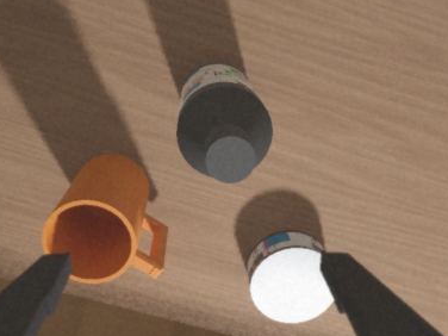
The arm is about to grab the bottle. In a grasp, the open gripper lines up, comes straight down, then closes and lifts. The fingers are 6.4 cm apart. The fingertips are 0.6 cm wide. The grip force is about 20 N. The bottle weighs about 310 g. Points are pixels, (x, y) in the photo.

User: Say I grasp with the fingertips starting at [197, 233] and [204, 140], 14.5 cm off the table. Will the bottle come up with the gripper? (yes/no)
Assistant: no
